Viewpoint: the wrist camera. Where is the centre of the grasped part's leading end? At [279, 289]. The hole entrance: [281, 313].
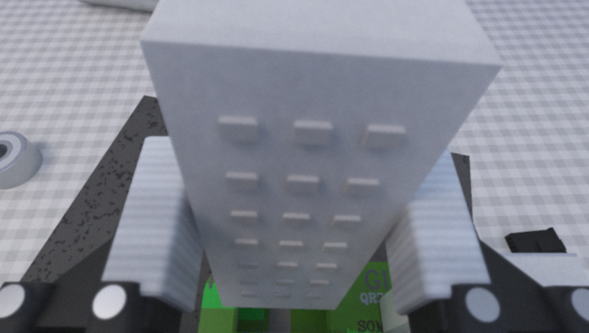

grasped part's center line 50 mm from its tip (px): [290, 224]
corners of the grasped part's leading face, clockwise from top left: [230, 273], [328, 276], [330, 306], [227, 303]
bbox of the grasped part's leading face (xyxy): [227, 273, 330, 306]
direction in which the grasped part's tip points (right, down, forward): [-0.07, 0.62, 0.78]

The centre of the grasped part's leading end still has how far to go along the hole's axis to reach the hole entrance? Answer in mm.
Hard to tell from nearly end-on: roughly 27 to 43 mm. A side view would help.
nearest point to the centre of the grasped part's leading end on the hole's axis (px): [279, 300]
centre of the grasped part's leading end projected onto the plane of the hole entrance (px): [282, 304]

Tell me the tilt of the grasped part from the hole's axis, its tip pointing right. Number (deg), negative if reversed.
-4.9

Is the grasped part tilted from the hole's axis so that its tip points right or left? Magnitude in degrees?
left, 4.9°

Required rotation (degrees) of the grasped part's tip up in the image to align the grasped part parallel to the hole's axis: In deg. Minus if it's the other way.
5.5

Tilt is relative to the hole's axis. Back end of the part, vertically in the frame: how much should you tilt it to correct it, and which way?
5.5°, down

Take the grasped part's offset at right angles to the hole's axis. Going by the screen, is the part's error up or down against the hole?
The error is up on the screen.

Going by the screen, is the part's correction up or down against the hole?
The correction is down on the screen.
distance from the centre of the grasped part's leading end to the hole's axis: 3.7 mm
